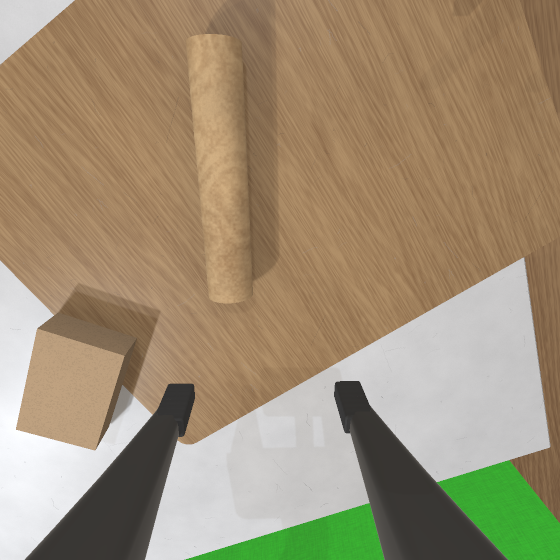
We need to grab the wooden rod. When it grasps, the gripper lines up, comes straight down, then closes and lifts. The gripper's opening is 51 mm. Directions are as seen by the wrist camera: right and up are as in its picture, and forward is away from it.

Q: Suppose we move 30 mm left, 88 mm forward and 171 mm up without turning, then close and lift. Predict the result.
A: It's held firmly, and lifts cleanly.

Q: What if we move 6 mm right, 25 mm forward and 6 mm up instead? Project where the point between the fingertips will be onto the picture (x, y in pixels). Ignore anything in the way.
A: (280, 358)

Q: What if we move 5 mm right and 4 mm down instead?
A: (279, 399)

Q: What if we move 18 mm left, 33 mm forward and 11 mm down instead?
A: (228, 392)

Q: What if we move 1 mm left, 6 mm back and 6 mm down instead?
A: (260, 412)

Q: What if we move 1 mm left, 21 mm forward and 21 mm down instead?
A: (263, 424)

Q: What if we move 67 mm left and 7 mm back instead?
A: (70, 395)

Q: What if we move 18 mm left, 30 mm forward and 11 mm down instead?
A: (227, 392)
